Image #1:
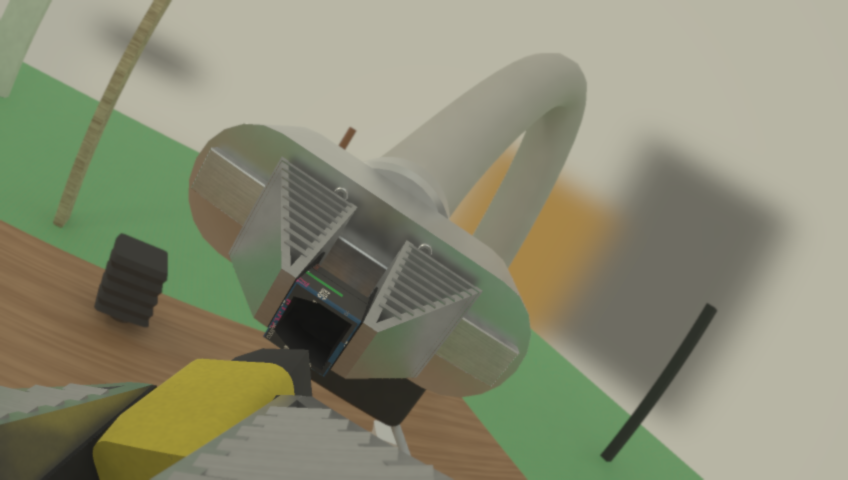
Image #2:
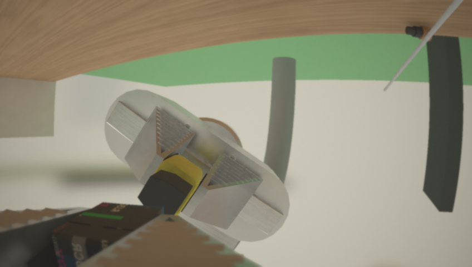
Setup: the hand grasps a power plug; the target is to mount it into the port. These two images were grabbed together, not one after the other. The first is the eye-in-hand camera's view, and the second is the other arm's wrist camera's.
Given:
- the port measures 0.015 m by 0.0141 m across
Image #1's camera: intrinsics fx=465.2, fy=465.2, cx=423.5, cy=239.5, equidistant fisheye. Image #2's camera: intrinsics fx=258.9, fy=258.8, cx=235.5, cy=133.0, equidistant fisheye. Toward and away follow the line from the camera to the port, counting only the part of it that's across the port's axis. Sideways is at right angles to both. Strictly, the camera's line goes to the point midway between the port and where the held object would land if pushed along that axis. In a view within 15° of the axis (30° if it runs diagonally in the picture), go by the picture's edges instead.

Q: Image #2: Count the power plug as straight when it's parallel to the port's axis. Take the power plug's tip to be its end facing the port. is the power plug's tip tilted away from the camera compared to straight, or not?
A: no
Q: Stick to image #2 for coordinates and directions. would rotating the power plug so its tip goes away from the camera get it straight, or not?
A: yes
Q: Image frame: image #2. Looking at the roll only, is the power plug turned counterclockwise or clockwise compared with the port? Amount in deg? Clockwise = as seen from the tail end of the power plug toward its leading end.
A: Counterclockwise, 34.8°
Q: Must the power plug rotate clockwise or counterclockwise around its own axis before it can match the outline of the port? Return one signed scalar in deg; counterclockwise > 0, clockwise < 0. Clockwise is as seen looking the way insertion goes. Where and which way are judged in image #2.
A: -34.8
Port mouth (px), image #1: (309, 330)
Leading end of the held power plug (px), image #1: (274, 382)
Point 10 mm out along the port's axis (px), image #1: (299, 344)
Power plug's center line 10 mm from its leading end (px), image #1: (256, 405)
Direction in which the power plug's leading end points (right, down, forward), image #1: [0.01, -0.10, 1.00]
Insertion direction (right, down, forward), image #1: [-0.02, -0.12, 0.99]
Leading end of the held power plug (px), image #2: (160, 199)
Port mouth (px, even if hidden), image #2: (135, 233)
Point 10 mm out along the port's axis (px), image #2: (147, 221)
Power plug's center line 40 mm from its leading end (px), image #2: (180, 177)
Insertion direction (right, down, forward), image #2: [-0.01, 0.02, -1.00]
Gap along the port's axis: 24.6 mm
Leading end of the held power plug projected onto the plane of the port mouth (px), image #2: (134, 223)
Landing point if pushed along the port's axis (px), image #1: (303, 340)
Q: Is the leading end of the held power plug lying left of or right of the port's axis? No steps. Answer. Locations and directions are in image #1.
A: Left
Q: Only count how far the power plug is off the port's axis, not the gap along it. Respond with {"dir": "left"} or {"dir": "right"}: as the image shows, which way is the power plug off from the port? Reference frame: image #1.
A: {"dir": "left"}
